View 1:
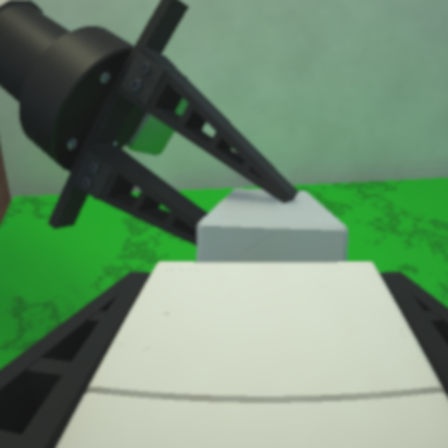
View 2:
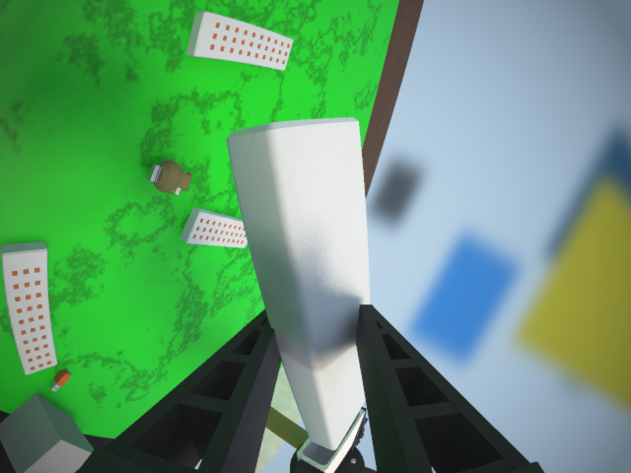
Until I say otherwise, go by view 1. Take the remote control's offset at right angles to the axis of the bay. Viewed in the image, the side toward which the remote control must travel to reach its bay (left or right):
Left
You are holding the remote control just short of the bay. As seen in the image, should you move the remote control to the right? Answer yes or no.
No
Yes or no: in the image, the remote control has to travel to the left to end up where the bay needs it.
Yes
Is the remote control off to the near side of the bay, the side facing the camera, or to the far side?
near
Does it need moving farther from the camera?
Yes.
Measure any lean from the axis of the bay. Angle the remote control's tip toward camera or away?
away
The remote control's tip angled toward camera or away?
toward
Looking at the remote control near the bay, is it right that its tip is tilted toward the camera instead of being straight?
Yes
